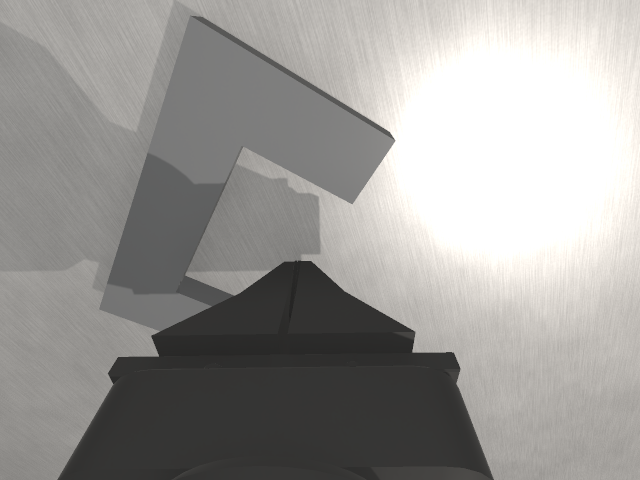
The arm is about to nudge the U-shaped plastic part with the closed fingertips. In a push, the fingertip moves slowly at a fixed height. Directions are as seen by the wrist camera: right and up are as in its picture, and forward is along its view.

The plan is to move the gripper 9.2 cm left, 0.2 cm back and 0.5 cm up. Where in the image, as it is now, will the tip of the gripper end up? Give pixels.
(66, 259)

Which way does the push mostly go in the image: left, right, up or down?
left

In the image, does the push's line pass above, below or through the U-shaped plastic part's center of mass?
Below it

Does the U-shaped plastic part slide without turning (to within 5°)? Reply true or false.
false
